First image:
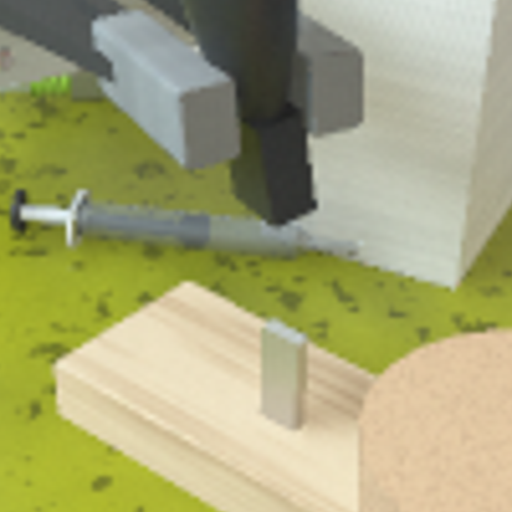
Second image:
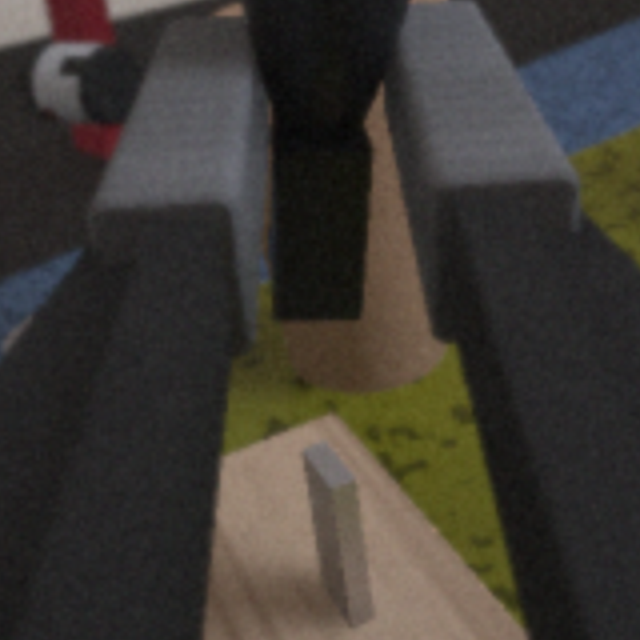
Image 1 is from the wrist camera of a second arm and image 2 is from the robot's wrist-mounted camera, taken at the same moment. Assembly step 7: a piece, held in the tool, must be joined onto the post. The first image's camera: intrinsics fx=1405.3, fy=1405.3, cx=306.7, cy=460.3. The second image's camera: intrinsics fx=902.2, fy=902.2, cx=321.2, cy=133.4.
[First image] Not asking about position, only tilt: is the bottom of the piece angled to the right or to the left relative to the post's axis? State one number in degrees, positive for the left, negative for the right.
-10
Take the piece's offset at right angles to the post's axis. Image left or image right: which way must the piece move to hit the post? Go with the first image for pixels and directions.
Image right
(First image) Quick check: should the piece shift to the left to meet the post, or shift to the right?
It should shift to the right.
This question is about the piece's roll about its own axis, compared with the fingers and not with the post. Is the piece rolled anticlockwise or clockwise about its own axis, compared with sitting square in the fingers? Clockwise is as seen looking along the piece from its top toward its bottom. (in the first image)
anticlockwise
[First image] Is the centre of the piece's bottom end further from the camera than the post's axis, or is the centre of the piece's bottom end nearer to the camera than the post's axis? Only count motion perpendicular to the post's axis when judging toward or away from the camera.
further
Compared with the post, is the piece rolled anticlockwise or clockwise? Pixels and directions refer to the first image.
clockwise
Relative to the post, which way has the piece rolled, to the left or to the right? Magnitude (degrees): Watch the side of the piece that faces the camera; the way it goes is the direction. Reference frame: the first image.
20° left
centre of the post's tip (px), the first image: (285, 331)
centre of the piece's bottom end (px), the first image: (275, 203)
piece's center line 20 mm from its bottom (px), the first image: (258, 102)
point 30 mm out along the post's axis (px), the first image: (291, 193)
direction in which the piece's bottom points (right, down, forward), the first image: [0.13, 0.74, 0.66]
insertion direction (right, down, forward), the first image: [-0.04, 0.75, 0.66]
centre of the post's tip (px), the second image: (328, 463)
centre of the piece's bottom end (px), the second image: (312, 285)
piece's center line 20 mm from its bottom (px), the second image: (319, 116)
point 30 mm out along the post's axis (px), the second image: (296, 244)
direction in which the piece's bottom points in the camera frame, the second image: [-0.04, 0.92, 0.38]
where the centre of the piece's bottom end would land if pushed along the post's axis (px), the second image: (340, 480)
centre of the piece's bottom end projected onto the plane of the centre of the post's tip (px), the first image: (271, 324)
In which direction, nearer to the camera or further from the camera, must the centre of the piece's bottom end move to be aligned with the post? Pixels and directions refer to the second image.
further
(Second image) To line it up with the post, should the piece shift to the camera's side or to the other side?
the other side
